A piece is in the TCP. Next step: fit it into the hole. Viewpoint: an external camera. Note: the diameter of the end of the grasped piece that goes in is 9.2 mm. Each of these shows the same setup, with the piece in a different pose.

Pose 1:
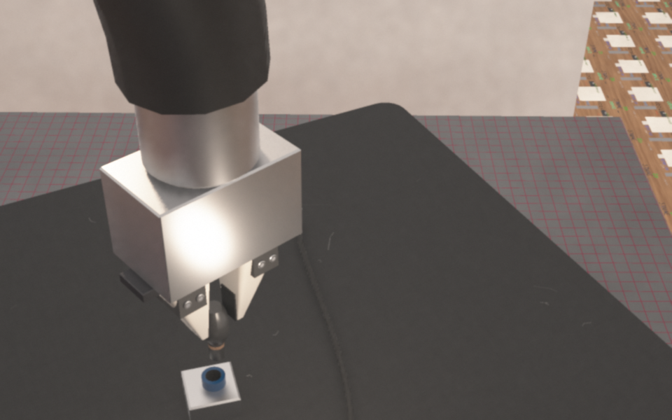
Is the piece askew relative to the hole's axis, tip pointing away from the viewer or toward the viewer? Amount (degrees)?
Toward, 5°
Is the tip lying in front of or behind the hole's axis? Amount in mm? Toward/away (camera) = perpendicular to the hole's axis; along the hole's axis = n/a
Behind, 6.9 mm
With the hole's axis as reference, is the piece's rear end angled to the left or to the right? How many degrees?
Right, 1°
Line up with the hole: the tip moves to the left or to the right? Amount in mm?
Left, 3.3 mm
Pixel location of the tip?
(217, 356)
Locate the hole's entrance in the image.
(213, 375)
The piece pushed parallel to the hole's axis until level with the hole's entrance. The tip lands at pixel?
(218, 366)
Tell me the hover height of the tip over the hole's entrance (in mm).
8.5 mm

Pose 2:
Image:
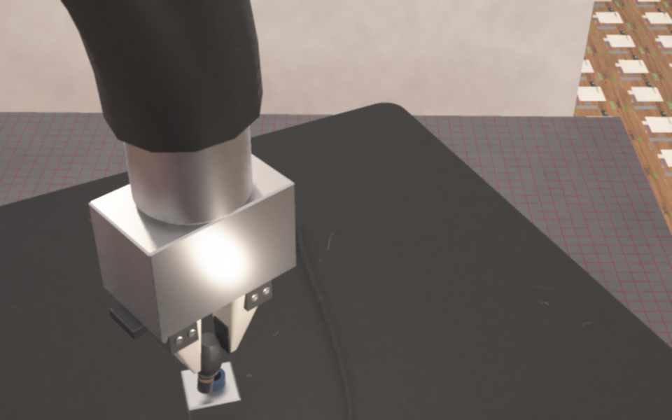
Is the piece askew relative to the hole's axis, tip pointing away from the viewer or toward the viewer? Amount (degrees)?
Toward, 5°
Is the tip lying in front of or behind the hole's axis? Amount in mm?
In front, 10.4 mm
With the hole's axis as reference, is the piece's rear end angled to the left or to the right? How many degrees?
Right, 7°
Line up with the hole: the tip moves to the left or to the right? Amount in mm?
Right, 5.5 mm
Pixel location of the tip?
(205, 388)
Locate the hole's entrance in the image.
(213, 375)
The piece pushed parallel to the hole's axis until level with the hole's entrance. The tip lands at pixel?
(205, 389)
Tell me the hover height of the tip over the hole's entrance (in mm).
0.8 mm

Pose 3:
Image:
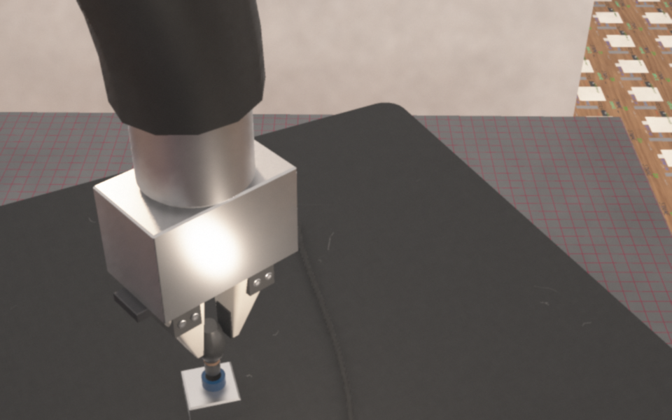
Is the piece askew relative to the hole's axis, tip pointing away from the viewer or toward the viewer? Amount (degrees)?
0°
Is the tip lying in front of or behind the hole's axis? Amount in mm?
0.0 mm
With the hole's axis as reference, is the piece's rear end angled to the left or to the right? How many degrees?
0°
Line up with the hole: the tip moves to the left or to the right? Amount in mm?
0.0 mm
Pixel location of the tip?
(212, 370)
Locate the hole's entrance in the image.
(213, 375)
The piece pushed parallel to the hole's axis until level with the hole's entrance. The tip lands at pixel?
(213, 375)
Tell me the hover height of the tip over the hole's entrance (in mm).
3.9 mm

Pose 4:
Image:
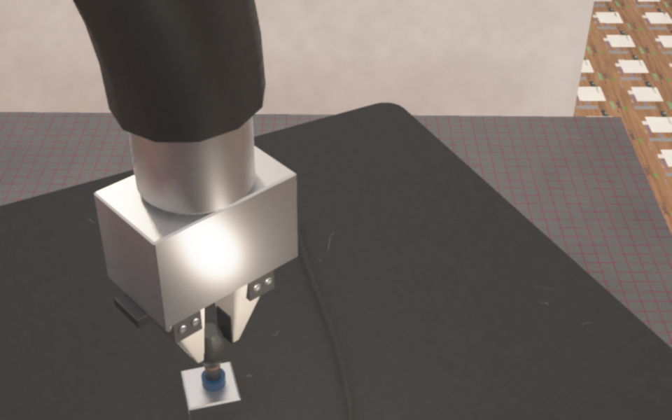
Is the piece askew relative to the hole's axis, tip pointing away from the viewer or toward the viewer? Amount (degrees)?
0°
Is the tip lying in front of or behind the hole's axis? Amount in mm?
0.0 mm
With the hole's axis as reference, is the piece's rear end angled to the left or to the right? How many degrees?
0°
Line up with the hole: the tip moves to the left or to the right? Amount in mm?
0.0 mm
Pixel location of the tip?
(213, 375)
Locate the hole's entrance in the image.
(213, 375)
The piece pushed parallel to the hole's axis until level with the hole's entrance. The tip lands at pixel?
(213, 375)
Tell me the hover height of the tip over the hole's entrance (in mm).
0.2 mm

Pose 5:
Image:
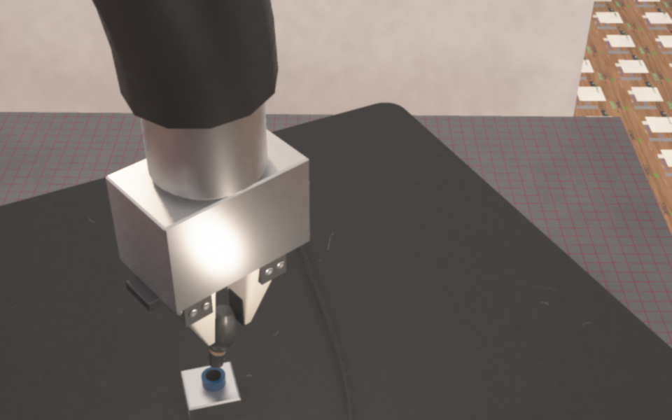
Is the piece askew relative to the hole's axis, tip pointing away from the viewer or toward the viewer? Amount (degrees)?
Toward, 11°
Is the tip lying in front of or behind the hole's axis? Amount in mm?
Behind, 0.8 mm
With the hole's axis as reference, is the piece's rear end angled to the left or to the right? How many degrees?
Right, 12°
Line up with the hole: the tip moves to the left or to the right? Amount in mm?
Left, 1.9 mm
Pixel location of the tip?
(215, 363)
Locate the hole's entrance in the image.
(213, 375)
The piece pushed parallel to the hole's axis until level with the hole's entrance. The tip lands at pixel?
(216, 373)
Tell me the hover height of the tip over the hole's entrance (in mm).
8.7 mm

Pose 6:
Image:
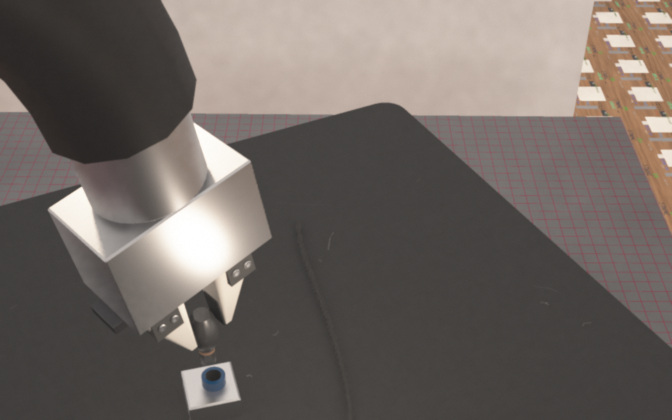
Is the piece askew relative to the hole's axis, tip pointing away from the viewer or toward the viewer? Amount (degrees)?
Toward, 1°
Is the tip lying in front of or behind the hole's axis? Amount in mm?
Behind, 3.1 mm
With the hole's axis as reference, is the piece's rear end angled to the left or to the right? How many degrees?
Left, 2°
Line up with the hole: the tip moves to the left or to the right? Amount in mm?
Right, 1.9 mm
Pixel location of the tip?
(208, 360)
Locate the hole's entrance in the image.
(213, 375)
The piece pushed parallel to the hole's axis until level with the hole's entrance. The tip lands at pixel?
(209, 371)
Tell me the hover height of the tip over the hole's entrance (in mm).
9.6 mm

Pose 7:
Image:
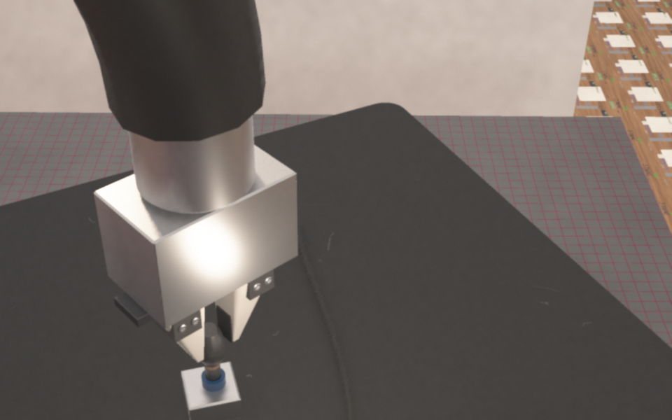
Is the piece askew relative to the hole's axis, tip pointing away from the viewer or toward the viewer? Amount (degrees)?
0°
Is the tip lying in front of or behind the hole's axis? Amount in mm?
0.0 mm
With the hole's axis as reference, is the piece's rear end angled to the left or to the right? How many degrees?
0°
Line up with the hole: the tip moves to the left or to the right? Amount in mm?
0.0 mm
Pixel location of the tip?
(213, 374)
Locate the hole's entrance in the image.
(213, 375)
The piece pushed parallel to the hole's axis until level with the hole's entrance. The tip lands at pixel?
(213, 375)
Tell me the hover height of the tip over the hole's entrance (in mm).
0.7 mm
